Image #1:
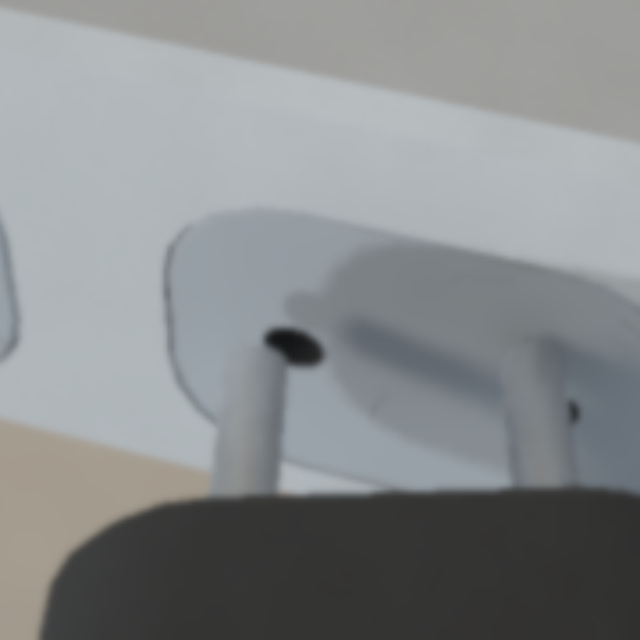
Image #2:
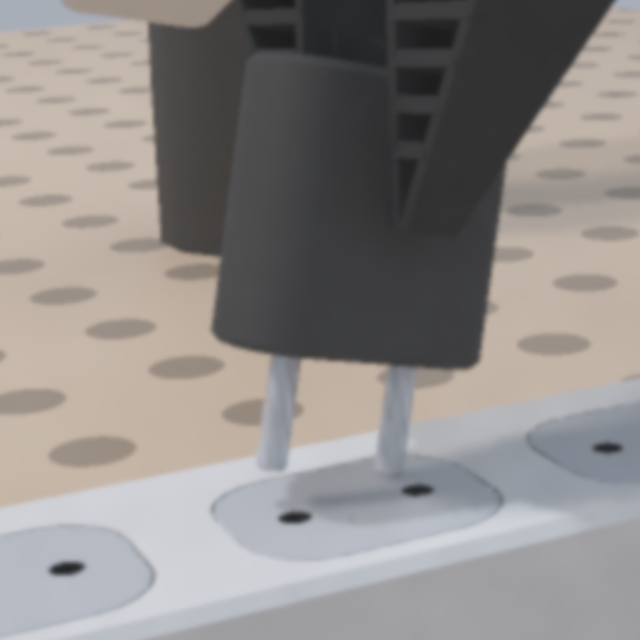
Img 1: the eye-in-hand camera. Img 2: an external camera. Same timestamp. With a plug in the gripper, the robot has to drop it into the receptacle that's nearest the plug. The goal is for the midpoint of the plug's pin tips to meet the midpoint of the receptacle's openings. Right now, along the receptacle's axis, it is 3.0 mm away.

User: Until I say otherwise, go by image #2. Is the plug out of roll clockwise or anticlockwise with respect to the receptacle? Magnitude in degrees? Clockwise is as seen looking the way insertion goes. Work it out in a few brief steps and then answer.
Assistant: Across its tip, its midline runs from [257, 468] to [400, 474]
Matched to the receptacle, that would run from [255, 468] to [402, 475]
So it's rolled about 3° anticlockwise
Final answer: Anticlockwise, 3°

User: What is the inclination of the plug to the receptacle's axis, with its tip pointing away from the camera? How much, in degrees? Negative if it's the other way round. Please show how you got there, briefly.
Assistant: If it were straight, the plug would be seen about 69° from end-on
It's seen about 81° from end-on
Its back end leans 81 - 69 = 12° further from the camera, so its tip points nearer to the camera
Final answer: -12

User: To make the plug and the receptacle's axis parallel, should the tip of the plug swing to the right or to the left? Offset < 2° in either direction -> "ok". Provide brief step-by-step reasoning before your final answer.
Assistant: Tip at [330, 471]
50 mm back along its center line: [377, 127]
If it were straight, that would be at [314, 130]
The difference has a component of 63.5 px to the right
At about 7.13 px/mm, that's 63.5 / 7.13 = 8.9 mm
Its back end leans asin(8.9 / 50) = 10° that way, so its tip points to the left
Final answer: Right

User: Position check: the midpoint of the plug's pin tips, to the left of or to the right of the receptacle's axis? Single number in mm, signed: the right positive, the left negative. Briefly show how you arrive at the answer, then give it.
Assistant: Tip at [330, 471], receptacle at [357, 503]
Gap along the axis ≈ 3.0 mm
Pushed straight in, it lands at [331, 491]
Its miss has a component of 25.4 px to the left
Scale that way ≈ 7.01 px/mm
Offset = 25.4 / 7.01 = 3.6 mm
Final answer: -3.6

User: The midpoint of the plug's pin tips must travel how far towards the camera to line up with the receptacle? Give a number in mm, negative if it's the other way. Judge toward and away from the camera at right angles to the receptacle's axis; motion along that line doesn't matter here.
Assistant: 5.3

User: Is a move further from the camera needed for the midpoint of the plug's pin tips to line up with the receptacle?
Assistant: No
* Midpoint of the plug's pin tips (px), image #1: [394, 359]
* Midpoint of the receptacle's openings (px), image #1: [418, 377]
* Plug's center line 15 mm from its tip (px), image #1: [395, 572]
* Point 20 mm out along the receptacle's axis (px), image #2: [351, 369]
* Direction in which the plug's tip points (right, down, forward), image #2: [-0.14, 0.99, 0.01]
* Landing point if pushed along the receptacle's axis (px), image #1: [405, 321]

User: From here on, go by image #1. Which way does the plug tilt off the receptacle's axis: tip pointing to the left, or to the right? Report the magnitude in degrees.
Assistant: Left, 13°
